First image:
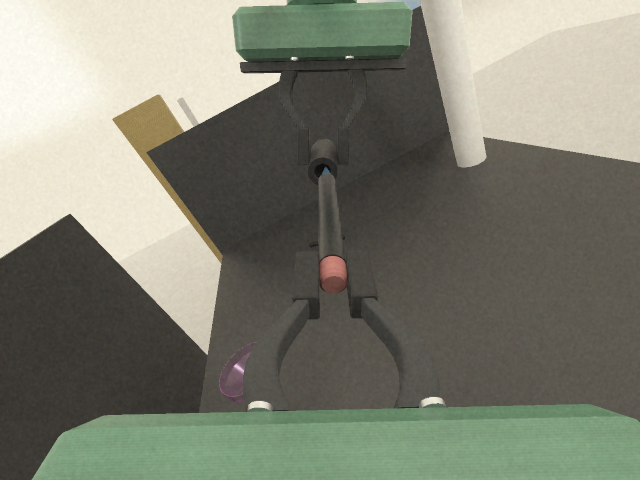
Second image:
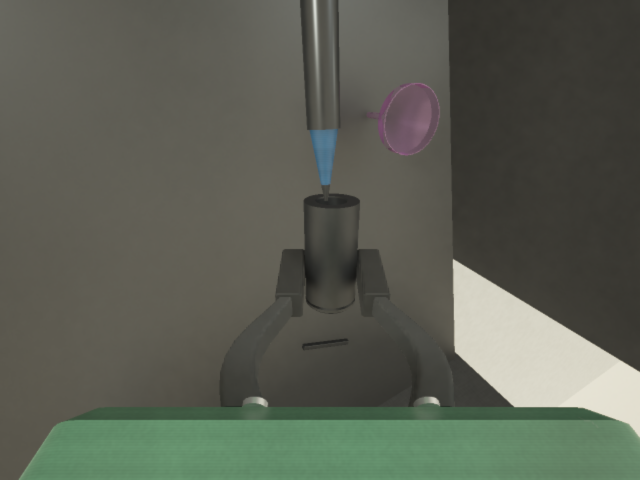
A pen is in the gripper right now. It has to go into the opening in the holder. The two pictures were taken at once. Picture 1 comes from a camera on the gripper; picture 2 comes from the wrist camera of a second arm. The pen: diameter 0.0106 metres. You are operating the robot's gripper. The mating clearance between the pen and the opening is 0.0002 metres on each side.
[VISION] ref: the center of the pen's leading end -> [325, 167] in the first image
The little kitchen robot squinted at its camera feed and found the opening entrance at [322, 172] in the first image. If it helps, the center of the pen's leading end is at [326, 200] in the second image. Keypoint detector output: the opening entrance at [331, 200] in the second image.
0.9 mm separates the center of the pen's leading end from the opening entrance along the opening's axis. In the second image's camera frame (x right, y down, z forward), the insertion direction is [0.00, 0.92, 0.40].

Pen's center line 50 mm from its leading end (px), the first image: [328, 202]
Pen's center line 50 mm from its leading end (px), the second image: [320, 26]
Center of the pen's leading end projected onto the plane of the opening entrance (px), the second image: [326, 203]
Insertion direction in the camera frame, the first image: [0.03, -0.58, 0.81]
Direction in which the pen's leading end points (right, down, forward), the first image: [-0.01, -0.58, 0.81]
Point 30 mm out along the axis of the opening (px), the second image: [333, 108]
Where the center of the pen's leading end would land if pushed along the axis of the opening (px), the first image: [325, 166]
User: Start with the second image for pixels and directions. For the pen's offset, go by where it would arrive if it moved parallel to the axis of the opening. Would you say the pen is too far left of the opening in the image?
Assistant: Yes
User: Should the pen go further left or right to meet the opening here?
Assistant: right
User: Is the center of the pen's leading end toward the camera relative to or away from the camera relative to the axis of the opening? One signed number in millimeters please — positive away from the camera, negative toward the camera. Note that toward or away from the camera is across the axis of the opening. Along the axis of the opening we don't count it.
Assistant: -3.8
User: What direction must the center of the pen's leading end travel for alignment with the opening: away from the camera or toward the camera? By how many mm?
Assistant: Away, 3.8 mm
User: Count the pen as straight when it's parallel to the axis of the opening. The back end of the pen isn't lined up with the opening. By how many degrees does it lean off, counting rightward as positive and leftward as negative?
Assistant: -2°
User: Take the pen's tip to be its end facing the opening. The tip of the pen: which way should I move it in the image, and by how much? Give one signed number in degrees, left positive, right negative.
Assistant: 2°
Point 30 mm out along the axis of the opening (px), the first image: [321, 191]
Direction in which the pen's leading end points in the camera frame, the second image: [0.04, 0.91, 0.40]
